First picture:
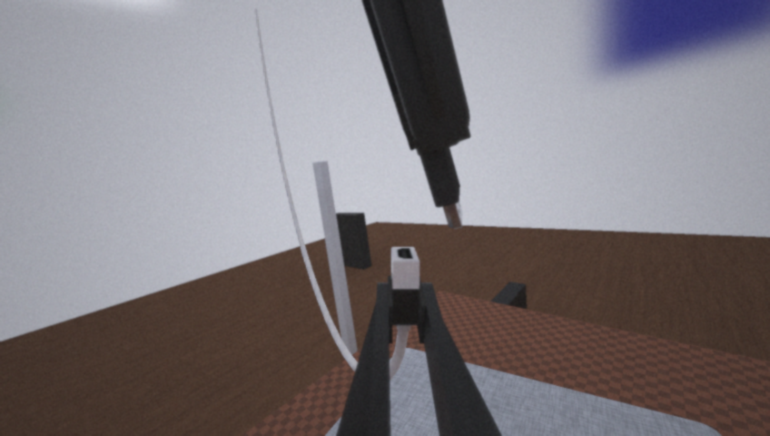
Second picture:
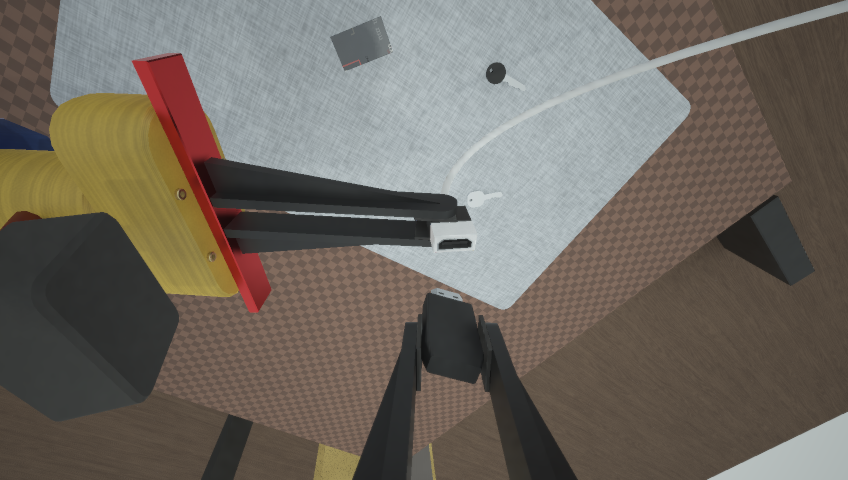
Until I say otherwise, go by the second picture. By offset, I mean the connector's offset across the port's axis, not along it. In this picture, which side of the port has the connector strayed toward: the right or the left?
It has strayed toward the left.
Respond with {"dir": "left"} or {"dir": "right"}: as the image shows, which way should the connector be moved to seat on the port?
{"dir": "right"}
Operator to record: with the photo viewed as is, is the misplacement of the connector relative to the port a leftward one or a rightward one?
Leftward
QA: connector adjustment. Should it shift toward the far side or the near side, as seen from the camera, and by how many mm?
Near side, 15 mm
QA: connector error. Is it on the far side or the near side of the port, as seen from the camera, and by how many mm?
Far side, 15 mm
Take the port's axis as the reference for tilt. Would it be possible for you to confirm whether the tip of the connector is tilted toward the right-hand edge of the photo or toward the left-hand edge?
It is tilted toward the right-hand edge.
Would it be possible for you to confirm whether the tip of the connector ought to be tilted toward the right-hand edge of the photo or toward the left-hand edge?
It ought to be tilted toward the left-hand edge.
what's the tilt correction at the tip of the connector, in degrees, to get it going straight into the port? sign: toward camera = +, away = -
+21°
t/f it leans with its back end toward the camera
true
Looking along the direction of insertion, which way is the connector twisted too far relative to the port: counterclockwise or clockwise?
clockwise
